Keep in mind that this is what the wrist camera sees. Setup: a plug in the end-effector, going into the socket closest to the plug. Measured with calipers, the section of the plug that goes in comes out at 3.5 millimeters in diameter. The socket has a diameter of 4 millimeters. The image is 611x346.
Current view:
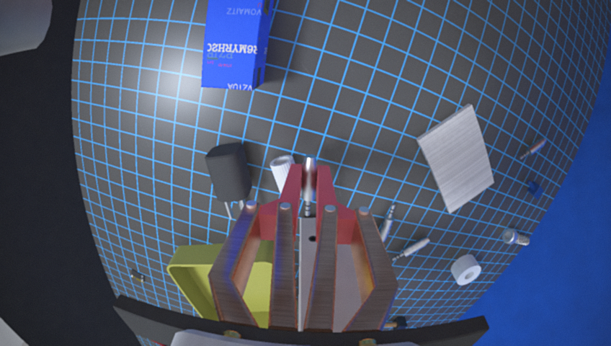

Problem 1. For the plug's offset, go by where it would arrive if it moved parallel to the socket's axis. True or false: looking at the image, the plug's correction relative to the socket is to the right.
True

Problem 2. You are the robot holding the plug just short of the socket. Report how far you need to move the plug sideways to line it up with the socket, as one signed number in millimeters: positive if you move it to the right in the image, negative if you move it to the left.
+4.3 mm

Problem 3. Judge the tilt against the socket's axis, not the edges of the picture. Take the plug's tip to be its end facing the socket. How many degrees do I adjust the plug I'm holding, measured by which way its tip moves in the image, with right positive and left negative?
2°

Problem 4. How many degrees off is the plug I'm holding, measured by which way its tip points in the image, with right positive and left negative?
-2°

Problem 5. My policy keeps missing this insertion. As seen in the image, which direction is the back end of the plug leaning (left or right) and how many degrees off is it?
Right, 2 degrees

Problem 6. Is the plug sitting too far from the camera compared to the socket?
No

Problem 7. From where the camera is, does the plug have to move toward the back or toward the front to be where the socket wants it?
back

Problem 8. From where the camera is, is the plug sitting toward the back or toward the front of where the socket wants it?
front
